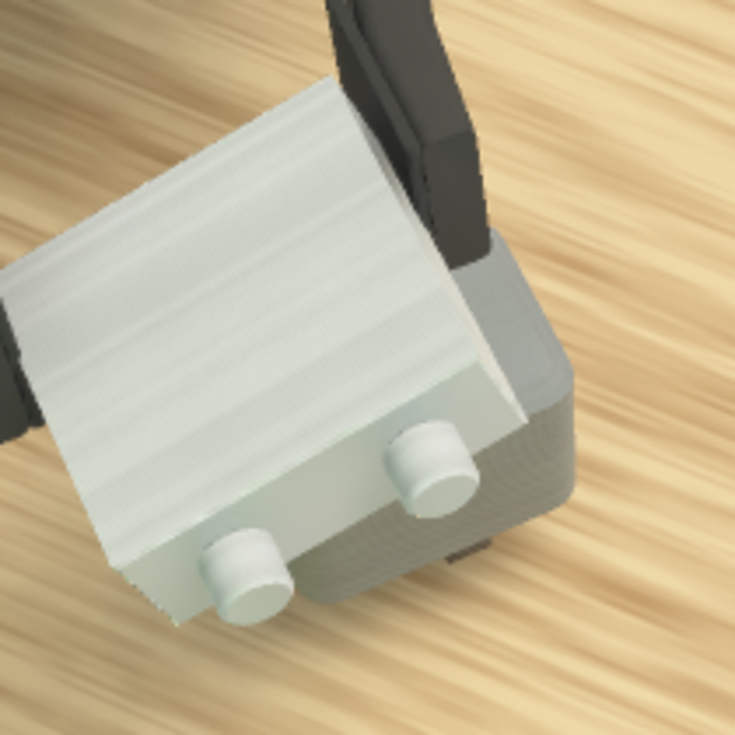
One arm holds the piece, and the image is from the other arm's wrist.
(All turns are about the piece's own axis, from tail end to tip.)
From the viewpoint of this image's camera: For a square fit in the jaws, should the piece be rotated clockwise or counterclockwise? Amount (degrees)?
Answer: 16 degrees clockwise
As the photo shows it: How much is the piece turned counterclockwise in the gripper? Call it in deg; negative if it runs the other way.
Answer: 16
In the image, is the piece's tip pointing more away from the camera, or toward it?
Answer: Toward
